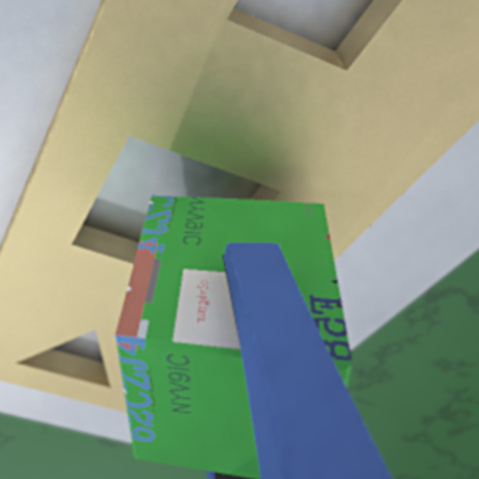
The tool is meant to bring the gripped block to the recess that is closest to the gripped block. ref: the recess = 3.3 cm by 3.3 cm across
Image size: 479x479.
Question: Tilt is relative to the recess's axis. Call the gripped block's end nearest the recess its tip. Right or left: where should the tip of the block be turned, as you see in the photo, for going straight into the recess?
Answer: left

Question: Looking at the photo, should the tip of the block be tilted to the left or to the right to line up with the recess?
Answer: To the left.

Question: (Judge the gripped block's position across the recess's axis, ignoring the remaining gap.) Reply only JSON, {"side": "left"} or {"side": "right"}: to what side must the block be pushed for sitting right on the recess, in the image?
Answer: {"side": "left"}

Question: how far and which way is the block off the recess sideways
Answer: 12 mm right

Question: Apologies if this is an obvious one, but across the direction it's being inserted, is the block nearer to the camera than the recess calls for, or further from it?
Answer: further

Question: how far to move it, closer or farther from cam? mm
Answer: closer, 7 mm

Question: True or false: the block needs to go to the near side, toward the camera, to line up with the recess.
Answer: True

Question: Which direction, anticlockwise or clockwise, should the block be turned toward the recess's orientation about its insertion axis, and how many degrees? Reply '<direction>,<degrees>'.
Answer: clockwise,29

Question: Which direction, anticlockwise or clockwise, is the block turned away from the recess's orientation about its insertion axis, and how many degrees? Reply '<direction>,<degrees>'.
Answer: anticlockwise,29

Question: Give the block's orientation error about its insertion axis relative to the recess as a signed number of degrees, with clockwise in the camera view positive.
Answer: -29°

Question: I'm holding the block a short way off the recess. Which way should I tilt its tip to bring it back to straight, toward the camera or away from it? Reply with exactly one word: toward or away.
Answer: toward

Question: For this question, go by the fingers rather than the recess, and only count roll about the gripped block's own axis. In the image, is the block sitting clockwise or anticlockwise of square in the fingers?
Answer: anticlockwise
